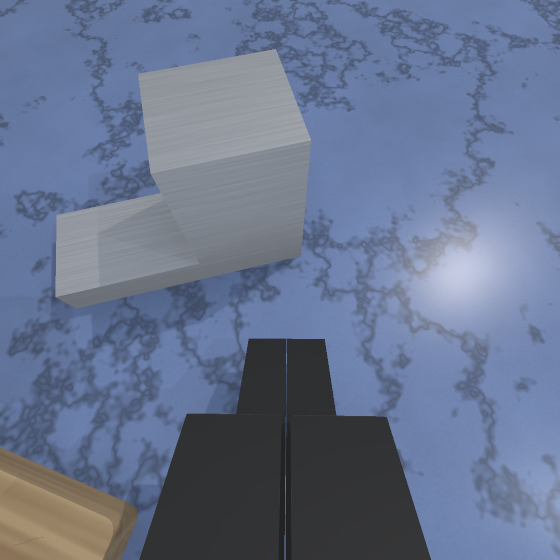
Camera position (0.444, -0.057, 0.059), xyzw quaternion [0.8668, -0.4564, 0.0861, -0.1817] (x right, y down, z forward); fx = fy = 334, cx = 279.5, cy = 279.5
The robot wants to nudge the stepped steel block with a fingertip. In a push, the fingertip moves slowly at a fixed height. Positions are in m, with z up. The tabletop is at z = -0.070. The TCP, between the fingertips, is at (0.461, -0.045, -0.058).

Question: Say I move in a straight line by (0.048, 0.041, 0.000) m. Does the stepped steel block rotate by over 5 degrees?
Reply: Yes.
